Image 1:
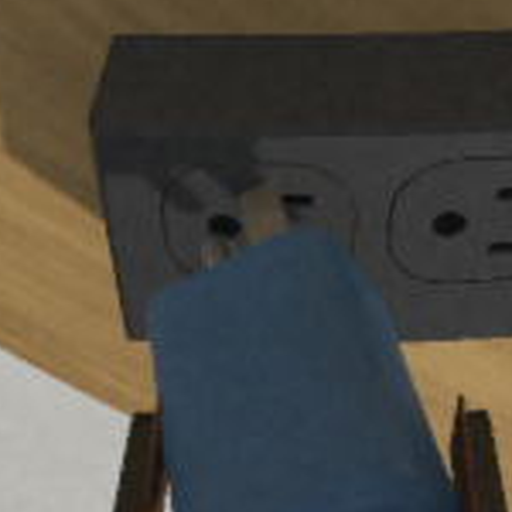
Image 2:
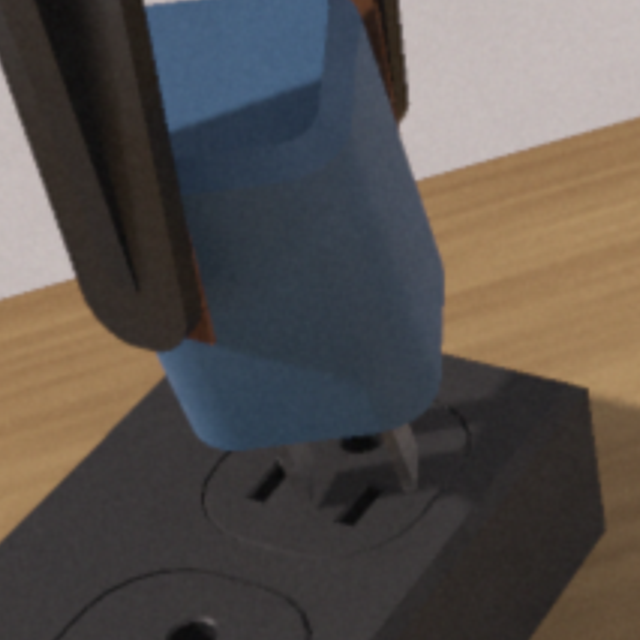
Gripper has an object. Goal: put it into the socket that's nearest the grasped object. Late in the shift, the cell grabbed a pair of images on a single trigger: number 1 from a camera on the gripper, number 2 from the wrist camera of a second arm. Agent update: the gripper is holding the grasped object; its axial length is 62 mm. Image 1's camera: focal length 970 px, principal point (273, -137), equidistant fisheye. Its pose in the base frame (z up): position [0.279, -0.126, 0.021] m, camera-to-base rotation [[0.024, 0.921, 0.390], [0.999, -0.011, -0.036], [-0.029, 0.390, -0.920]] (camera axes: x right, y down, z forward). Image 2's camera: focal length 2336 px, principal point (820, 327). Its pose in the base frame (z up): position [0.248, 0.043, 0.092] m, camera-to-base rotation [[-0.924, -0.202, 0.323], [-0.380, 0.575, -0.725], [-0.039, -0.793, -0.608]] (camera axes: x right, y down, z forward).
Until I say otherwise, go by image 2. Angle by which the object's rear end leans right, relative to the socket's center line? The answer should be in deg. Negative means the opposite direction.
-7

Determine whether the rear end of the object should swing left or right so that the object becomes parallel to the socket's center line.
right

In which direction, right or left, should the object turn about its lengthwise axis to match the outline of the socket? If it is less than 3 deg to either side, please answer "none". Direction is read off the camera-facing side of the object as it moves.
left

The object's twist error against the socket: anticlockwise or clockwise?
The twist error is anticlockwise.

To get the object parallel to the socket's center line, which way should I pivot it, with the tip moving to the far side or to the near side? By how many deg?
near side, 10 deg

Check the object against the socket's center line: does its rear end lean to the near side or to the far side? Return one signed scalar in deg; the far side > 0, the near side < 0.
-10
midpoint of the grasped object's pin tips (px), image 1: (247, 227)
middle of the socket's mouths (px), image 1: (258, 228)
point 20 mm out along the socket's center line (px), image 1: (252, 319)
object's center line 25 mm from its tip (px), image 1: (276, 343)
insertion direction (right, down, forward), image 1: [0.03, -0.39, 0.92]
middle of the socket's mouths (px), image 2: (337, 466)
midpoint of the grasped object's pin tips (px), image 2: (362, 445)
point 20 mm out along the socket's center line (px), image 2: (309, 338)
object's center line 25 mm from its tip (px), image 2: (307, 312)
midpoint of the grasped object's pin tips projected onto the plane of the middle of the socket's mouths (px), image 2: (366, 464)
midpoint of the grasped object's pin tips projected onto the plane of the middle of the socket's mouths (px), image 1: (248, 214)

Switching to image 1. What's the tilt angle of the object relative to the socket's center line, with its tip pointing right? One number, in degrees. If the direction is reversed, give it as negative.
-12

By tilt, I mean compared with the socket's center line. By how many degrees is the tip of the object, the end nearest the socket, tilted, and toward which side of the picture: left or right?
12° to the left

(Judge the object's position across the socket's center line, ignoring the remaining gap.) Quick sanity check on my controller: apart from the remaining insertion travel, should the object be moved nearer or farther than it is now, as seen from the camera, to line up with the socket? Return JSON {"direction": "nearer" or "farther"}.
{"direction": "farther"}

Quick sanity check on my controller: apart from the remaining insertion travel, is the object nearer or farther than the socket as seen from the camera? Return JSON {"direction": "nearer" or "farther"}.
{"direction": "nearer"}
